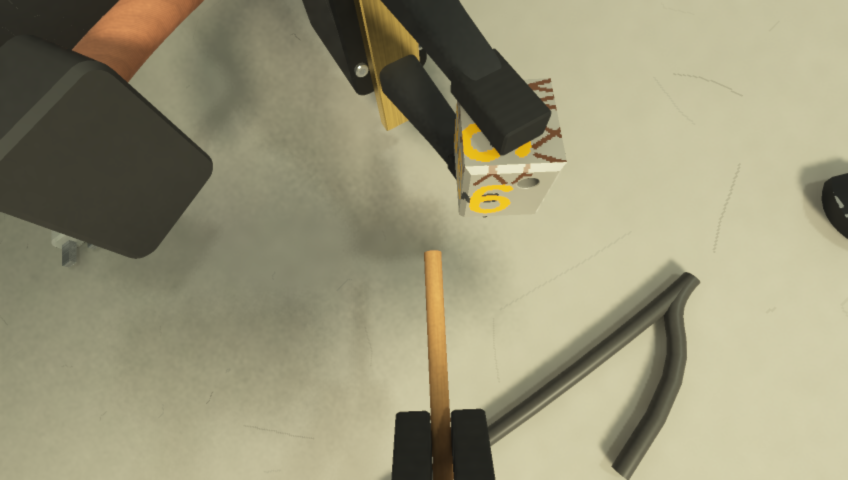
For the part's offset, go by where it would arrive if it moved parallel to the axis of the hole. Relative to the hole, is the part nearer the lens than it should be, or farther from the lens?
Farther
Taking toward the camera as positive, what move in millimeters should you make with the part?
15 mm
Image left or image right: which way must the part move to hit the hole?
Image right
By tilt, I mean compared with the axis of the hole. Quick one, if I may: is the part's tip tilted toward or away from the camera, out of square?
Toward
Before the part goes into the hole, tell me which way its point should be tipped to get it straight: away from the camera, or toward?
Away
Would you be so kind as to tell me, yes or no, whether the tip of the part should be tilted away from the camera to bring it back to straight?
Yes
